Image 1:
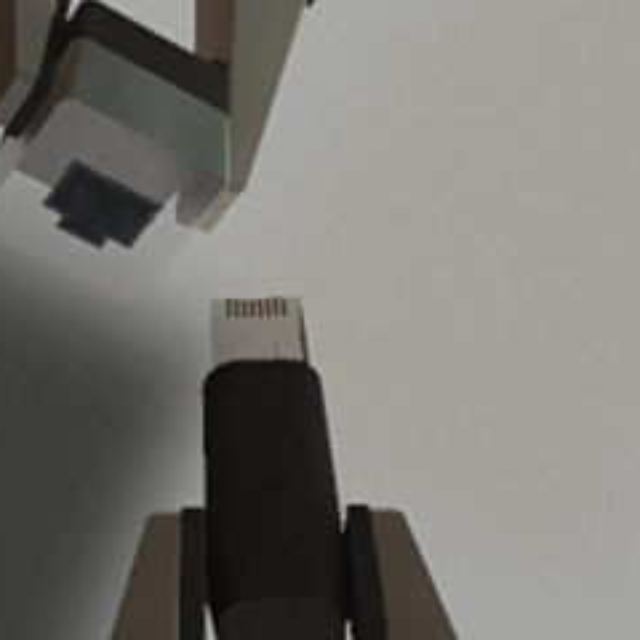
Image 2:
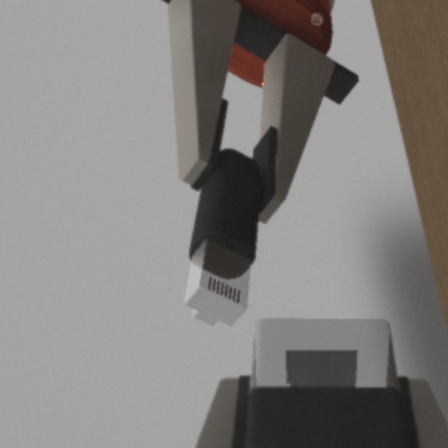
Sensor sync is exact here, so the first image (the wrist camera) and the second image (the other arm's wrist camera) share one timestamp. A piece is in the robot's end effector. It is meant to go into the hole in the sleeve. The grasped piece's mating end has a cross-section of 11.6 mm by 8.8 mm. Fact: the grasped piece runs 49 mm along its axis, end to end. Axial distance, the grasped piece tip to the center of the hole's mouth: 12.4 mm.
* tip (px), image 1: (255, 318)
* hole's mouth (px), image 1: (102, 205)
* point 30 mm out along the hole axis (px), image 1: (80, 362)
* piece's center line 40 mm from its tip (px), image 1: (275, 564)
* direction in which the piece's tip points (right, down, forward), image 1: [-0.01, -0.41, 0.91]
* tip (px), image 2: (215, 307)
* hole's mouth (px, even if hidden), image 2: (321, 367)
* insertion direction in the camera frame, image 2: [-0.01, 0.44, -0.90]
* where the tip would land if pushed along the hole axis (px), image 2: (208, 352)
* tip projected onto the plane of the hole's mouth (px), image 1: (253, 256)

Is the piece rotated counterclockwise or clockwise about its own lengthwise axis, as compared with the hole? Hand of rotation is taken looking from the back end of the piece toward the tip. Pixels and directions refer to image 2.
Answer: counterclockwise

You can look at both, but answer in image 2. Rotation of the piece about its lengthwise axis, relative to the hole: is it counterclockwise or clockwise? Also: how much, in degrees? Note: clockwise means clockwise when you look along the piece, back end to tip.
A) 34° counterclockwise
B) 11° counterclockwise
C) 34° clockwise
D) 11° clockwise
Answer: A

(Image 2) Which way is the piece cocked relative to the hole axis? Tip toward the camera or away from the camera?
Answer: away

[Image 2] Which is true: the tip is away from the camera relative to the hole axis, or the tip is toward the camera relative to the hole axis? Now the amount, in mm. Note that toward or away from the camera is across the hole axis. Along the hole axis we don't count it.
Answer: toward, 2.6 mm

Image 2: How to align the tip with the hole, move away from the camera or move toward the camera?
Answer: away
